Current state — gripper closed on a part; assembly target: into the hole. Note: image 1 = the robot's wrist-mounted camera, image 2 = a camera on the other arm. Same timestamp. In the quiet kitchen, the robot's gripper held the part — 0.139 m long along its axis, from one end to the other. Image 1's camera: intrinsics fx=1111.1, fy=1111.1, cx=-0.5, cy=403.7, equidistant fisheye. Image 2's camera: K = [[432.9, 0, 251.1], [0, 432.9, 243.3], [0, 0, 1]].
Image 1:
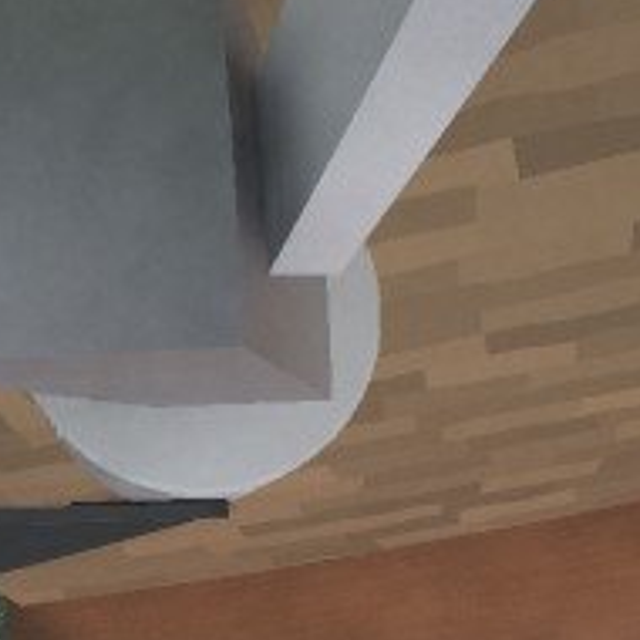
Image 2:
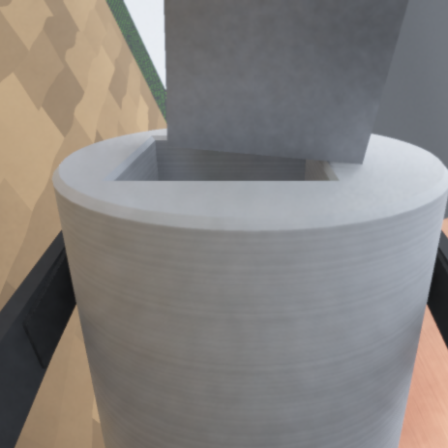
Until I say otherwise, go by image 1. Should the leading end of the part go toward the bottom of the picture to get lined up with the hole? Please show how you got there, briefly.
Tip at [237, 312], hole at [195, 281]
Gap along the axis ≈ 6.4 mm
Pushed straight in, it lands at [235, 319]
Its miss has a component of 37.8 px toward the bottom of the picture
Scale that way ≈ 4.54 px/mm
Offset = 37.8 / 4.54 = 8.3 mm
So: No
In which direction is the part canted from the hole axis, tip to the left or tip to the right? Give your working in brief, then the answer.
Tip at [237, 312]
50 mm back along its center line: [196, 279]
If it were straight, that would be at [265, 248]
The difference has a component of 70.2 px to the left
At about 6.0 px/mm, that's 70.2 / 6.0 = 11.7 mm
Its tail end leans asin(11.7 / 50) = 14° that way, so its tip points to the right
So: Right
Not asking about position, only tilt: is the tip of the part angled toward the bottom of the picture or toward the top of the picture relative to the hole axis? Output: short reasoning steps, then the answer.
Tip at [237, 312]
50 mm back along its center line: [196, 279]
If it were straight, that would be at [265, 248]
The difference has a component of 28.1 px toward the bottom of the picture
At about 5.86 px/mm, that's 28.1 / 5.86 = 4.8 mm
Its tail end leans asin(4.8 / 50) = 6° that way, so its tip points toward the top of the picture
So: Up
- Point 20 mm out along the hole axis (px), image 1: [200, 257]
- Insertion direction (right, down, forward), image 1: [0.12, 0.13, 0.98]
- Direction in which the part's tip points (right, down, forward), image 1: [0.35, 0.03, 0.94]
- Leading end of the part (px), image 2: [264, 117]
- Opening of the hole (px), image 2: [226, 153]
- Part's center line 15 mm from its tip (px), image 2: [272, 47]
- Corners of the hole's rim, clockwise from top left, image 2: [109, 179], [154, 136], [306, 136], [332, 179]
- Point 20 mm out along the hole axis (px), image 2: [224, 53]
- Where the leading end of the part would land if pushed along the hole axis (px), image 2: [264, 145]
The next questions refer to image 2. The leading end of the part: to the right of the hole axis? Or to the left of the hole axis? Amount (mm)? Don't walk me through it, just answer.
8.5 mm right
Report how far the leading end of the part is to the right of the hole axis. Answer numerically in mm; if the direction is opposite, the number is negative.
8.5
